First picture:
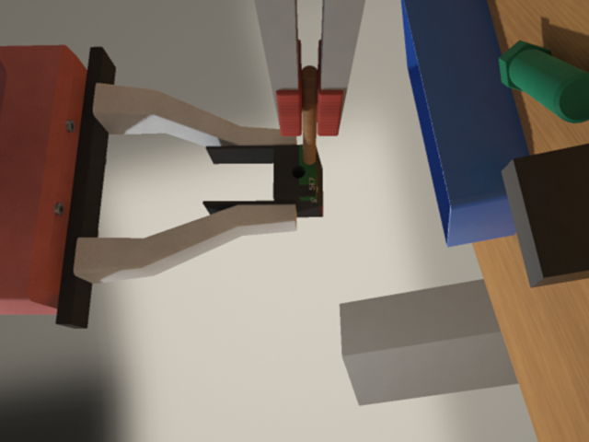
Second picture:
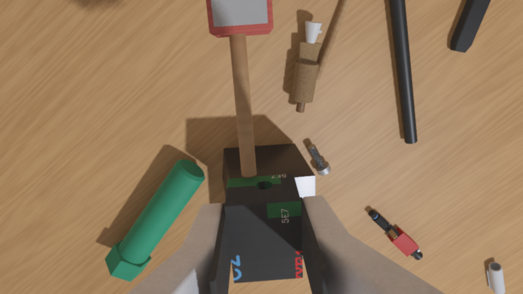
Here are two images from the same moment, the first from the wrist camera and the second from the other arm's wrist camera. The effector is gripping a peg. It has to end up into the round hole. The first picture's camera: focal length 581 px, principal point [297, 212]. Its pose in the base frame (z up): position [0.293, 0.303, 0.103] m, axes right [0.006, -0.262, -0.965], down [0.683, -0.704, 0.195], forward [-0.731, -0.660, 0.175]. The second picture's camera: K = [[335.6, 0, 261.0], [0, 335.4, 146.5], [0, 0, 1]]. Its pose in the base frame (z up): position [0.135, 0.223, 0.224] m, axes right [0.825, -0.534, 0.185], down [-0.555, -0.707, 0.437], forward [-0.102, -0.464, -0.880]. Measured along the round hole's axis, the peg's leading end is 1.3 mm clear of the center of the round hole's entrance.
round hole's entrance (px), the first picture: [298, 171]
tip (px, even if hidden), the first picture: [309, 159]
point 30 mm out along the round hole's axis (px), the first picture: [285, 140]
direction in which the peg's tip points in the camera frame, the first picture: [0.02, 0.29, 0.96]
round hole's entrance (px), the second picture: [264, 185]
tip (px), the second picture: [249, 176]
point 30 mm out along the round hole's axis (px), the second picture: [257, 89]
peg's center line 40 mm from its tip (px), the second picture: [238, 45]
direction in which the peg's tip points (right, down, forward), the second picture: [0.07, 0.96, 0.26]
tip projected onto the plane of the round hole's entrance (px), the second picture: [249, 179]
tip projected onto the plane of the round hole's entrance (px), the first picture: [309, 160]
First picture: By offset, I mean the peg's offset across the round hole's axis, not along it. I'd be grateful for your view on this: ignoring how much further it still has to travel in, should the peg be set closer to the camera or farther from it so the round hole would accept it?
closer
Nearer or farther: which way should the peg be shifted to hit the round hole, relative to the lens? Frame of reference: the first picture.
Nearer
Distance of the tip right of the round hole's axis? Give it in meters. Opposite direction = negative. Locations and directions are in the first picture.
+0.006
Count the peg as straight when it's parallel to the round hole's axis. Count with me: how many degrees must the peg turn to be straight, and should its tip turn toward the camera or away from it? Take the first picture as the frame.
2 degrees, toward the camera.
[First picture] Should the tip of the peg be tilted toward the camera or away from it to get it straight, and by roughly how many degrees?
Toward the camera, 2°
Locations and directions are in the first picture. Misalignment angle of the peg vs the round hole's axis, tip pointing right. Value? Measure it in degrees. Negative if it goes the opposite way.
-7
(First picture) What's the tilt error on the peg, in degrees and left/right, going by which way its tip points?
7° left
